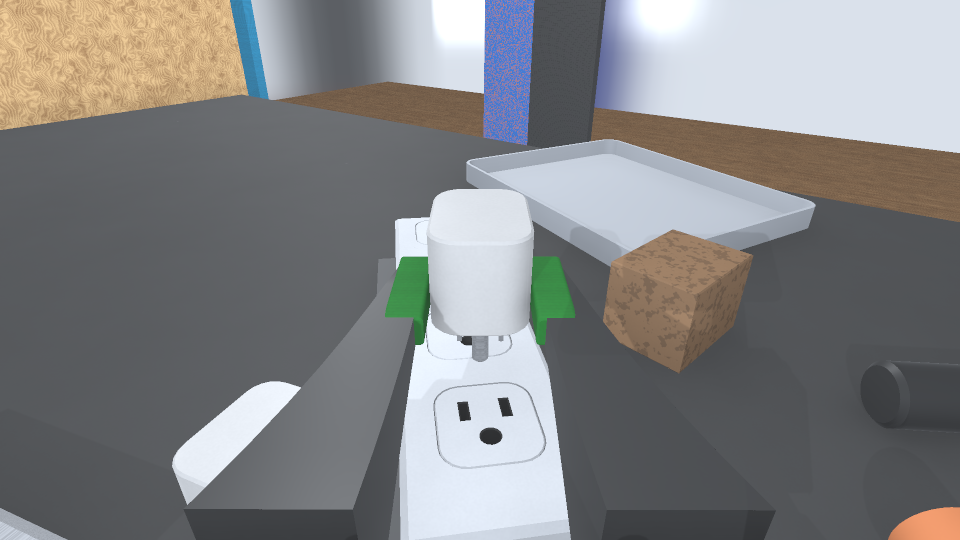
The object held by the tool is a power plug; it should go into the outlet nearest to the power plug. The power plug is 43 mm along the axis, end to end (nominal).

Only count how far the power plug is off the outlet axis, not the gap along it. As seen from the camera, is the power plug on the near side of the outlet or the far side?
far
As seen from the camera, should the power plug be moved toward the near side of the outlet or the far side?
near
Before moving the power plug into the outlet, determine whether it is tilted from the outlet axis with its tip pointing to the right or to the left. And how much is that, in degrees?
0 degrees
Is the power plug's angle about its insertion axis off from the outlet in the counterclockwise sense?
No.
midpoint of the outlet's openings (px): [487, 421]
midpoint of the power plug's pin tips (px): [480, 345]
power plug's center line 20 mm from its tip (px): [480, 288]
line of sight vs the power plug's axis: 53 degrees
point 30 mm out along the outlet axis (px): [489, 337]
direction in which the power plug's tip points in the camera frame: [0.00, 0.88, 0.48]
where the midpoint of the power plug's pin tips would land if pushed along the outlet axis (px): [479, 390]
